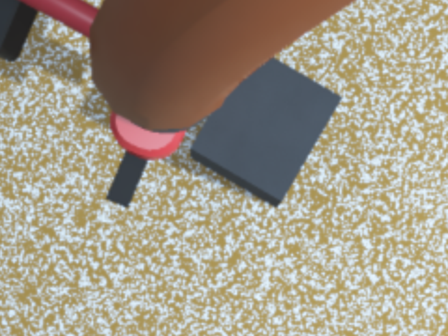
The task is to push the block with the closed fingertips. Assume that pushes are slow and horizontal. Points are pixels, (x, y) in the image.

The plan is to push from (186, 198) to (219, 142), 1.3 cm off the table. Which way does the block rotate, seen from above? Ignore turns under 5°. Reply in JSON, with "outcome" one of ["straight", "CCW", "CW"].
{"outcome": "CW"}

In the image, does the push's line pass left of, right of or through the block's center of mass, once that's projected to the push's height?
Left of it

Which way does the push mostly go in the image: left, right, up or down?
up
